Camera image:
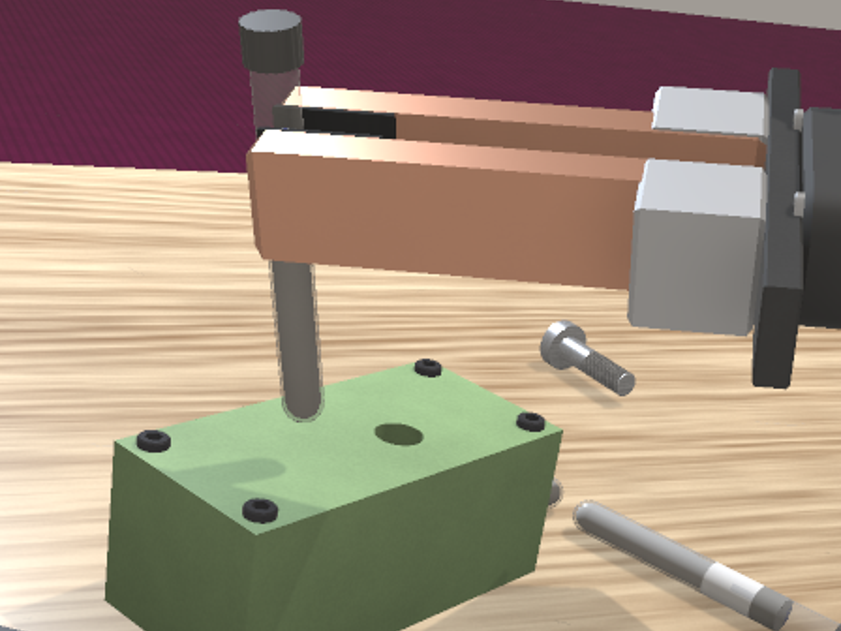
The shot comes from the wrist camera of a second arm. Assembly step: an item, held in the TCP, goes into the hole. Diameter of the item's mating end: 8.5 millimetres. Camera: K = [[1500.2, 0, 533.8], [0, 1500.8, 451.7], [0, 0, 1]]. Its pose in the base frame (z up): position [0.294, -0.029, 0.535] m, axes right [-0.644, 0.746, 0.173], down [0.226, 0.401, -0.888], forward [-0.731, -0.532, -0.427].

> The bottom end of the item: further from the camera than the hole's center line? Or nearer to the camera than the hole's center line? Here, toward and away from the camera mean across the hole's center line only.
Nearer
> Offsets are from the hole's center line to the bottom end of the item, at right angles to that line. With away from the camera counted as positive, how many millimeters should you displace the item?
20.0 mm
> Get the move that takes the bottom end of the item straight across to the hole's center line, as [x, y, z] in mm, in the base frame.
[-28.3, 0.6, 0.0]
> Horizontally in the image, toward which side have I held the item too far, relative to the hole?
The left.
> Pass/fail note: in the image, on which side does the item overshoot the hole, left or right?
Left
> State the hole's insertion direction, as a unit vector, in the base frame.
[0.00, 0.00, -1.00]
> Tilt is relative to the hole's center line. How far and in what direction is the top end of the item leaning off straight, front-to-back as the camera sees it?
10.1° toward the camera
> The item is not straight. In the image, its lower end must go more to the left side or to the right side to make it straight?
left
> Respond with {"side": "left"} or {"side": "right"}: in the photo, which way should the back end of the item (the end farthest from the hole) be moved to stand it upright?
{"side": "right"}
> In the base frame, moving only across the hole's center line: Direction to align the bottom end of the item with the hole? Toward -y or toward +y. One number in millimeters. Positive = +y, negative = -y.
0.6
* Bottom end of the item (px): x=304, y=419
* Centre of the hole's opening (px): x=399, y=434
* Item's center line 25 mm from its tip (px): x=295, y=312
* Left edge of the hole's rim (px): x=374, y=430
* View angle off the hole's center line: 64.5°
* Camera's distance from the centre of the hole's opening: 33.0 cm
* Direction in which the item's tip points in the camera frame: [-0.02, 0.81, 0.59]
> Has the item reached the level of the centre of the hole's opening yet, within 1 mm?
No
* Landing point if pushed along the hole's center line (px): x=299, y=463
